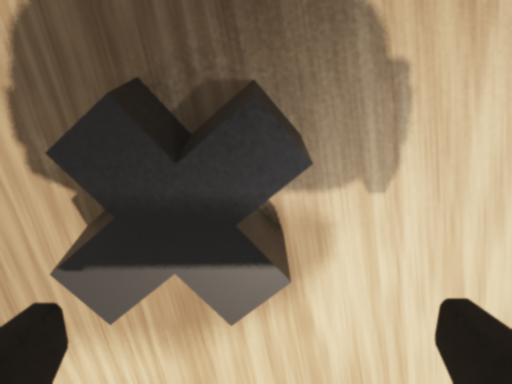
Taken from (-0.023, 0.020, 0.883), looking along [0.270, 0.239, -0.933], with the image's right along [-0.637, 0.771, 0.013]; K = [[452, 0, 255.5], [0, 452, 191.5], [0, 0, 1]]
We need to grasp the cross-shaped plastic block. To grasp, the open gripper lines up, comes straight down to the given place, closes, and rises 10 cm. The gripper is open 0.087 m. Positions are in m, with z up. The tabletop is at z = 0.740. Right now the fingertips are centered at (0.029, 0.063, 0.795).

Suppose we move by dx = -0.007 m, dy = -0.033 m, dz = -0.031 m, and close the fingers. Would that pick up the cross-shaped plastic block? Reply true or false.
true
